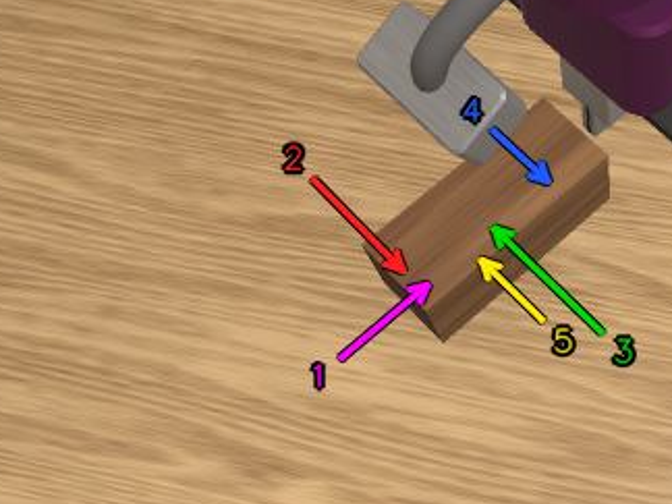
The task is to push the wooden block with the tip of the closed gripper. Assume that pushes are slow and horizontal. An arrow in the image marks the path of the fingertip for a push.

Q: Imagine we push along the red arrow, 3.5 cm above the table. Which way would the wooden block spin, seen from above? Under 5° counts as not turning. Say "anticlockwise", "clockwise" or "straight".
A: anticlockwise
